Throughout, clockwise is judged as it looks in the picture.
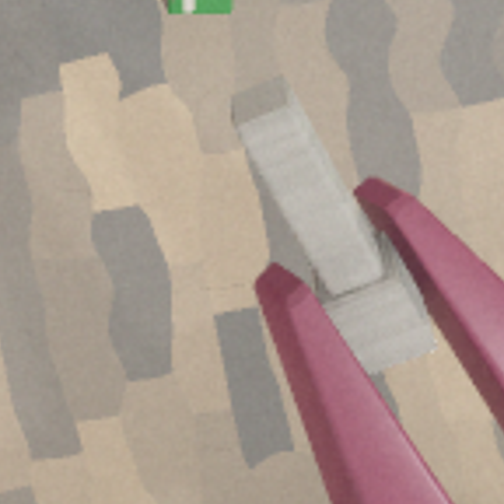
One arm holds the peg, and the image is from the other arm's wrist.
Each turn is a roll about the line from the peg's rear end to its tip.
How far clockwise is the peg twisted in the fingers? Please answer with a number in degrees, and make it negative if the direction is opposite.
+28
